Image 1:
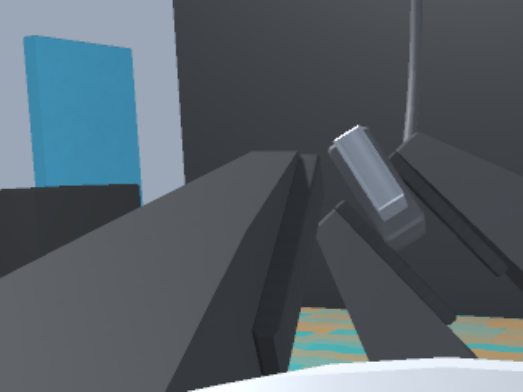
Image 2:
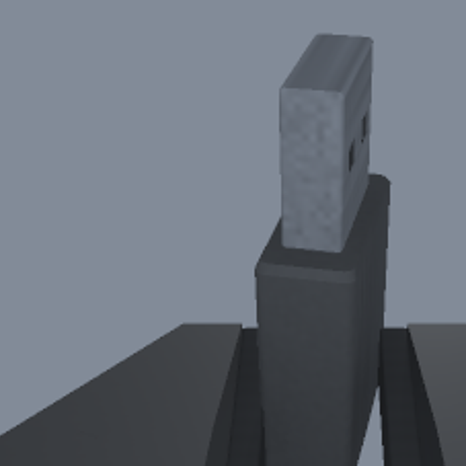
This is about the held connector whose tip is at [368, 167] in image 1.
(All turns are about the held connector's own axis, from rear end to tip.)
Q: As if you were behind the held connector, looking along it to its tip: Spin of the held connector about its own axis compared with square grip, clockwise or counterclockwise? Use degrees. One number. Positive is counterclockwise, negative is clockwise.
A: 12
